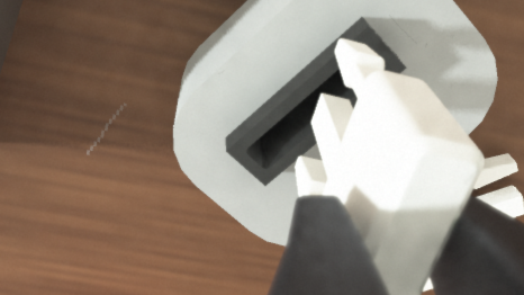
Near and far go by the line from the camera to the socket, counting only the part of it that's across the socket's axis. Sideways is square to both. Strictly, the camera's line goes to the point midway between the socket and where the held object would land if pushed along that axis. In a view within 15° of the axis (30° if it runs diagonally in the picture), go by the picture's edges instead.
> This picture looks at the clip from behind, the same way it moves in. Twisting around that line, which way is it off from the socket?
Counterclockwise.
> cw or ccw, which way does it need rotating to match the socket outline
cw
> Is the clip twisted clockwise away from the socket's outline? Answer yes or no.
No
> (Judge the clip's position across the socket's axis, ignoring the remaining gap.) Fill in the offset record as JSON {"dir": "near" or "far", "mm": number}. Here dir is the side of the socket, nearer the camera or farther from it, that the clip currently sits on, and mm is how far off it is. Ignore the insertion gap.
{"dir": "near", "mm": 0.7}
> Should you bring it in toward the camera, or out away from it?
Out away from it
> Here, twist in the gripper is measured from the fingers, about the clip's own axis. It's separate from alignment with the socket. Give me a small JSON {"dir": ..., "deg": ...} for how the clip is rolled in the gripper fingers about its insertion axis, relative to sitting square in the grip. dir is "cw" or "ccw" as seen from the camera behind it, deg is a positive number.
{"dir": "cw", "deg": 13}
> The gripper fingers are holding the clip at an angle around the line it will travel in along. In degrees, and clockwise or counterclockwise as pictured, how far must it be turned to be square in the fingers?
13 degrees, counterclockwise
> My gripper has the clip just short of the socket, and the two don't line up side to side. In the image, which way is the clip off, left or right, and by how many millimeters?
Right, 2.1 mm
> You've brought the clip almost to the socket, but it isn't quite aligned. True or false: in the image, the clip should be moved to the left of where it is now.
True
